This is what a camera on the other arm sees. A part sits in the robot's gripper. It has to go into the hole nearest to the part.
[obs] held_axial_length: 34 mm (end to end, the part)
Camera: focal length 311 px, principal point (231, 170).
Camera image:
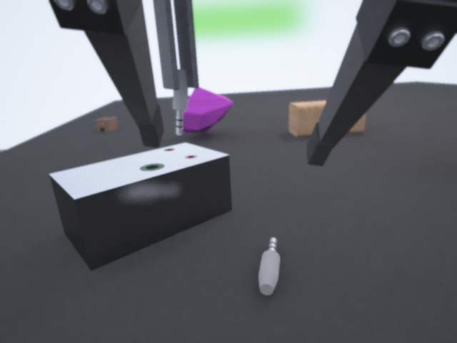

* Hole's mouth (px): (191, 156)
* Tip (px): (179, 134)
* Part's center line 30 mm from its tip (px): (181, 78)
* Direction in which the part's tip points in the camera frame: [-0.09, 0.94, 0.32]
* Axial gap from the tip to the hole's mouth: 13.6 mm
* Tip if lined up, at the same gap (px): (188, 133)
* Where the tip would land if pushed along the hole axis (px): (181, 158)
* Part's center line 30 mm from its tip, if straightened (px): (173, 77)
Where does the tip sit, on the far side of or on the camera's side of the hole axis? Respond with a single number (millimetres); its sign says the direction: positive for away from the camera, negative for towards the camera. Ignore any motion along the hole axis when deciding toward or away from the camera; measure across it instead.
-1.3
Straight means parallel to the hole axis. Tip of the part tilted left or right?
Left
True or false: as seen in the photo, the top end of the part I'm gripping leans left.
False
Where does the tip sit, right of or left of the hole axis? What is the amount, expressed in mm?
Left, 5.3 mm
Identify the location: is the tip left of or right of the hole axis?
Left
